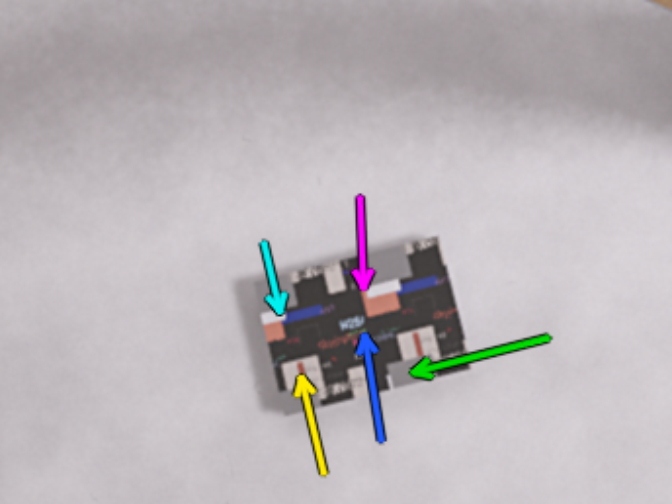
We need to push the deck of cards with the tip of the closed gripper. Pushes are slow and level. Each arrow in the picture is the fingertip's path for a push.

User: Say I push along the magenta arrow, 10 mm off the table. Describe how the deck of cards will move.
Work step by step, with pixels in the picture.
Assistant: The push goes from (360, 197) to (363, 287).
In the picture, it goes mostly down.
The center of mass is at (363, 325).
The push's line passes through the center of mass.
Pushing down, through the center of mass, slides it with almost no turn.
Answer: It slides along with almost no turn.
